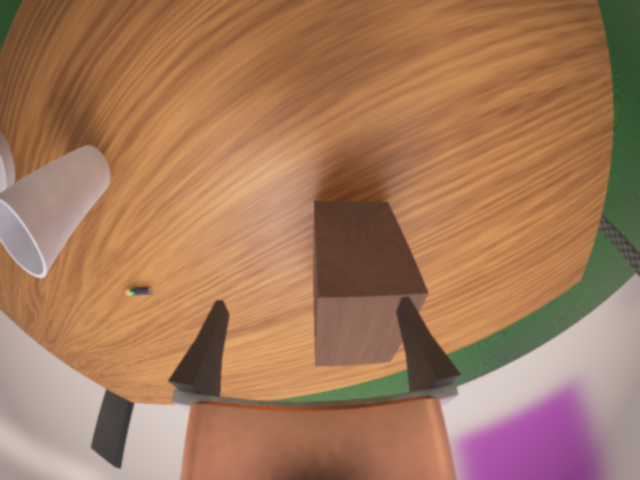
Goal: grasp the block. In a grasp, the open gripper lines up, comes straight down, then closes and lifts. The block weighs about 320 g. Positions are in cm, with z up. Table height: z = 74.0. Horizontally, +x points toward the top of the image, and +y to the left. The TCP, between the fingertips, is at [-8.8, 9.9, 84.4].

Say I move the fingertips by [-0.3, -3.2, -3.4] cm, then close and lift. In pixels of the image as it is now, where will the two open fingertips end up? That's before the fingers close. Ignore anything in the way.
[291, 264] and [430, 260]

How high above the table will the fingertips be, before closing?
7.0 cm

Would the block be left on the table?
No

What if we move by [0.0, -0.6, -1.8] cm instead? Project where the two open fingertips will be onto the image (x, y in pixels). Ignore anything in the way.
[244, 281] and [401, 277]

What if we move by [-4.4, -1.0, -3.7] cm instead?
[265, 301] and [385, 298]

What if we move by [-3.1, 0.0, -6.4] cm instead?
[255, 263] and [369, 261]

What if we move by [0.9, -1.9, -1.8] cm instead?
[265, 268] and [426, 264]
